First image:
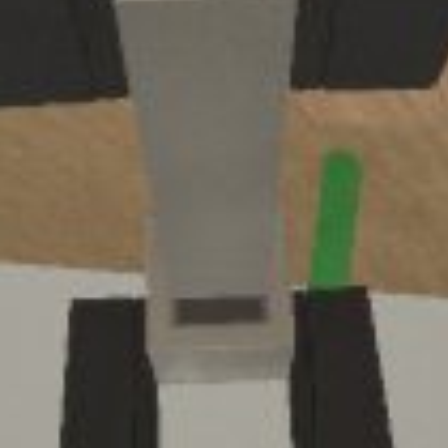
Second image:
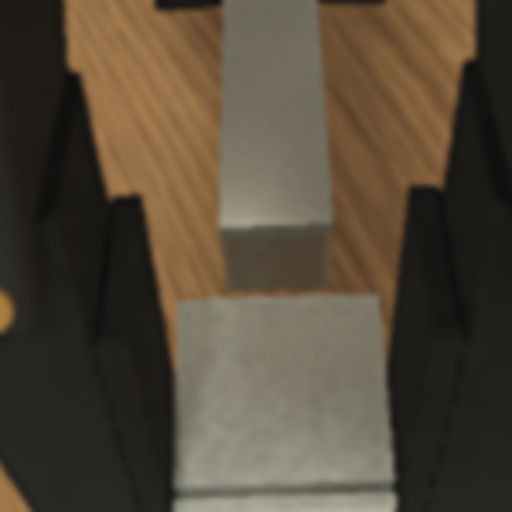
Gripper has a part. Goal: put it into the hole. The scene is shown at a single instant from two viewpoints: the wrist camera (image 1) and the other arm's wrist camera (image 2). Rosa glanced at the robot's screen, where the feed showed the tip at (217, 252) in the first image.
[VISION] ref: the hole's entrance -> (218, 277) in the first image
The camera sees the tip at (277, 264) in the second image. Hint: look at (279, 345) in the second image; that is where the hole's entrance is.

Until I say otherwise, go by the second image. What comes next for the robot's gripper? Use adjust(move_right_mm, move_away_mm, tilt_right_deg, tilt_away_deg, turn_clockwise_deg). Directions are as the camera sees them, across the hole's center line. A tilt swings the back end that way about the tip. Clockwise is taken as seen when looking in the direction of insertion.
adjust(0.0, 0.0, 0, 0, 0)
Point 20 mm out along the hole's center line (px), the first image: (216, 229)
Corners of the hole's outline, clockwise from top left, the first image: (170, 235), (262, 231), (267, 320), (173, 324)
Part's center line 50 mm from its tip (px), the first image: (209, 73)
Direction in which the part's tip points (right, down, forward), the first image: [0.03, 0.34, 0.94]
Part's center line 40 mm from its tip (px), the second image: (271, 38)
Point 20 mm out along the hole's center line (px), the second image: (275, 204)
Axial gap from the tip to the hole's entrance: 11 mm
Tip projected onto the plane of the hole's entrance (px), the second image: (279, 345)
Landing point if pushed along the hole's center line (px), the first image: (218, 277)
